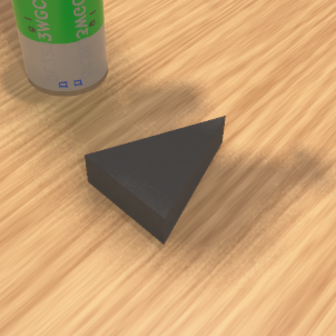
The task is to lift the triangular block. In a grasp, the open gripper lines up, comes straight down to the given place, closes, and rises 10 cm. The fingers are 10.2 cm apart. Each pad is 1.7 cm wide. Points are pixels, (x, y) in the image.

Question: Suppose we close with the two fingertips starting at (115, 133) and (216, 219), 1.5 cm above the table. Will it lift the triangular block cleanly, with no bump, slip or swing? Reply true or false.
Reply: true
